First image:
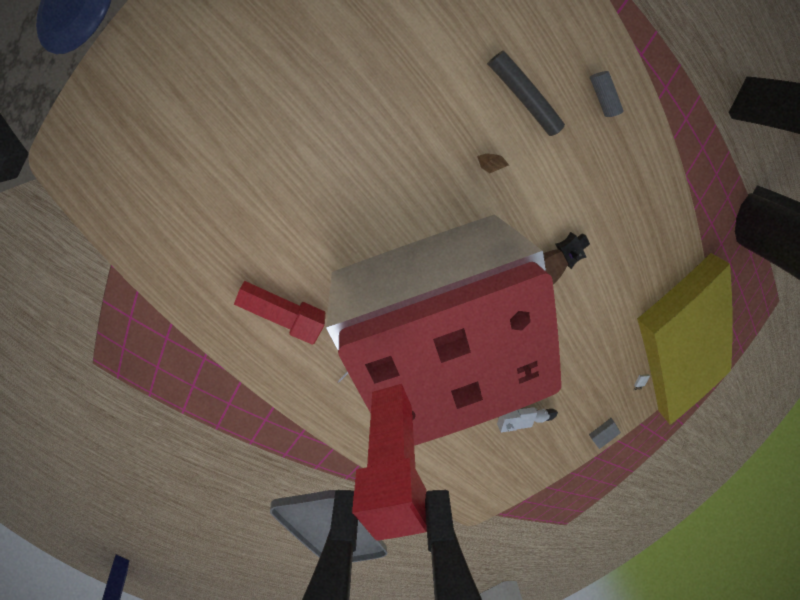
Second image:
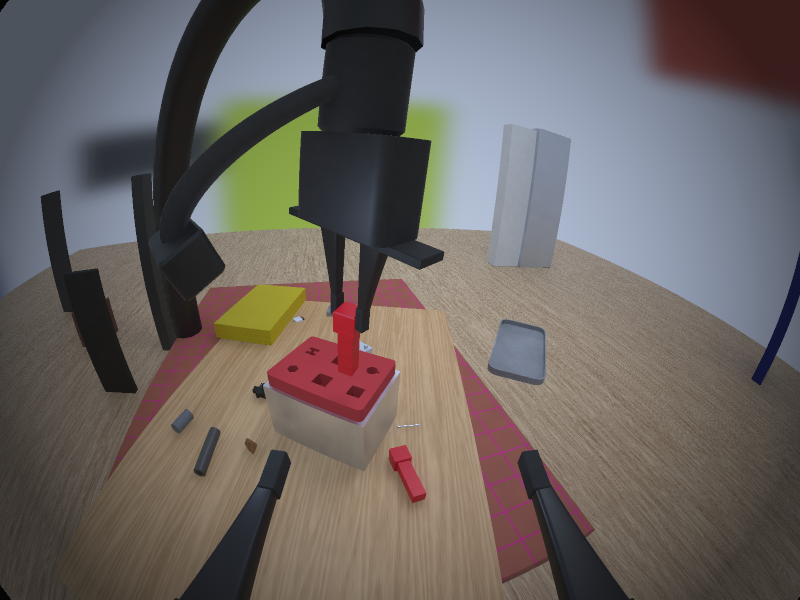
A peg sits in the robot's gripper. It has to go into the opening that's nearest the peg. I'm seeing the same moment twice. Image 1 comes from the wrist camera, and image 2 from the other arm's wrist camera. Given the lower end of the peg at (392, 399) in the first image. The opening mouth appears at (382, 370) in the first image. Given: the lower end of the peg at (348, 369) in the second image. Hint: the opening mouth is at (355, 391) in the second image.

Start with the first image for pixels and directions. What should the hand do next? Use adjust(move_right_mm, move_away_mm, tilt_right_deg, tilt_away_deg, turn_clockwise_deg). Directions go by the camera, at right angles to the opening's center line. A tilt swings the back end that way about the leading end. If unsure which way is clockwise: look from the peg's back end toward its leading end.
adjust(-2.5, 6.4, 6, 4, 1)

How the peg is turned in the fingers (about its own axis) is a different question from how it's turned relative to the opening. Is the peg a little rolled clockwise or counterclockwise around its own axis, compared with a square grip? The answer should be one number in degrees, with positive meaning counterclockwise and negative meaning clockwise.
19.9
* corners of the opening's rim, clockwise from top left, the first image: (364, 364), (391, 355), (399, 375), (374, 383)
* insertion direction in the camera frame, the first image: [-0.11, -0.46, 0.88]
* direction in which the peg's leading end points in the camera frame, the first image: [0.00, -0.41, 0.91]
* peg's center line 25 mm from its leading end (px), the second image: (348, 347)
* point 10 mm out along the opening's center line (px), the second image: (355, 383)
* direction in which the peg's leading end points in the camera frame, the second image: [-0.12, 0.86, 0.50]
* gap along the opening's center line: 29 mm
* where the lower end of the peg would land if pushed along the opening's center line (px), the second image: (349, 393)
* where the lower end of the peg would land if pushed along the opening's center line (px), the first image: (386, 359)

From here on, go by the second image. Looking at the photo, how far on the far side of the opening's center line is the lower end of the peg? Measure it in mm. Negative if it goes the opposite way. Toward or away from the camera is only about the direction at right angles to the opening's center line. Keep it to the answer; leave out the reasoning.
-3
